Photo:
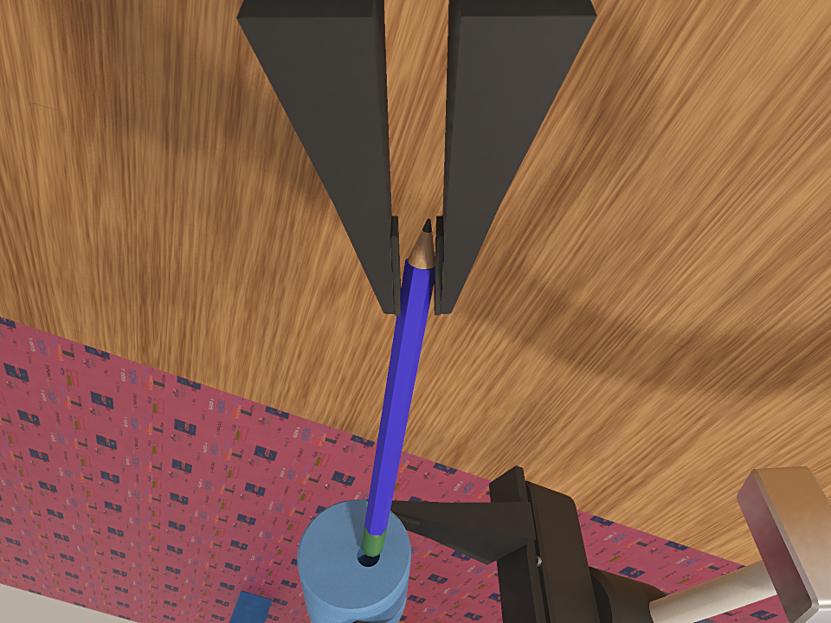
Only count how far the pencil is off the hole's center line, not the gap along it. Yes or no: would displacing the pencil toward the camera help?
Yes

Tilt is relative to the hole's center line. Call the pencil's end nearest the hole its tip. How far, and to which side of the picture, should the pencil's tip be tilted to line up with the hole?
6° to the right

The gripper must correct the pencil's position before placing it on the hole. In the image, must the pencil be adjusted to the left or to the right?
To the left

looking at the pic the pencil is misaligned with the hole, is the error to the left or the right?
to the right

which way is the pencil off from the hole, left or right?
right

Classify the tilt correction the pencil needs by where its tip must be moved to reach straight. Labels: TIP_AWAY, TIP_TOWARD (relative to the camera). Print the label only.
TIP_AWAY
